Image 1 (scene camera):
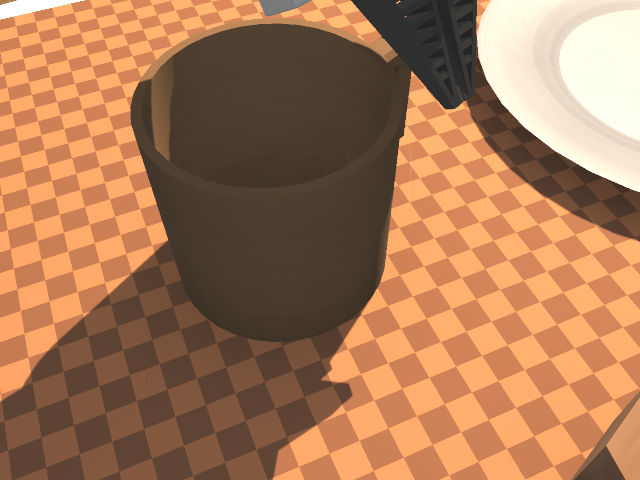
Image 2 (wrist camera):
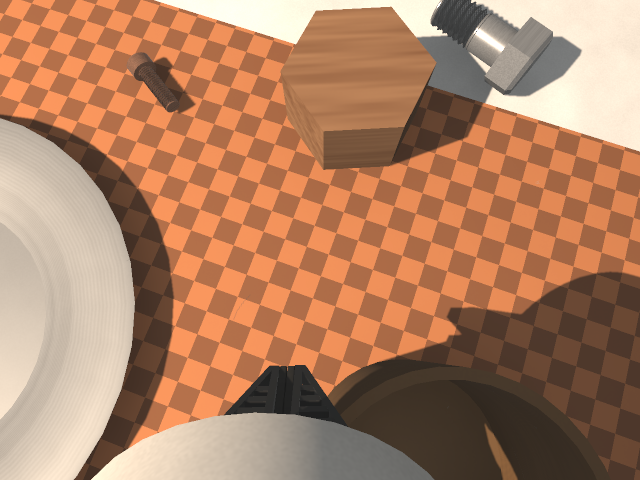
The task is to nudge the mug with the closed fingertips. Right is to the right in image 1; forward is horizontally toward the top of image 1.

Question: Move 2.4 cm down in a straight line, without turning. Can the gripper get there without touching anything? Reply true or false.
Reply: false
